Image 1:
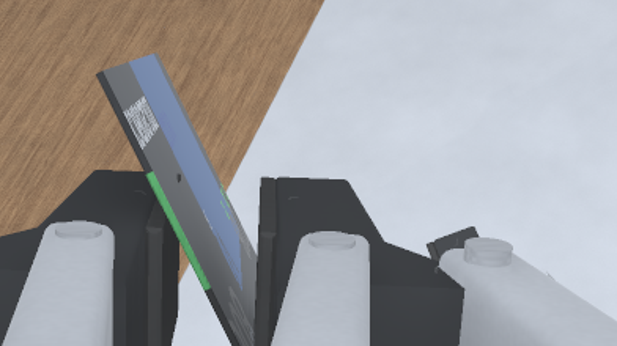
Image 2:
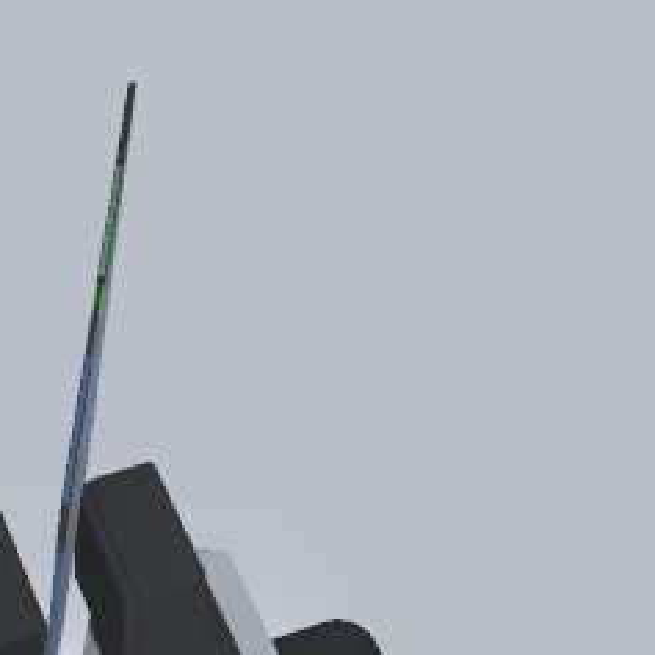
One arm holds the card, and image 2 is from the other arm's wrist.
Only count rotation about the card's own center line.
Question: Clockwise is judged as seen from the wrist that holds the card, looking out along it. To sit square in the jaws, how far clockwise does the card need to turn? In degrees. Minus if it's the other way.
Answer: 27.8
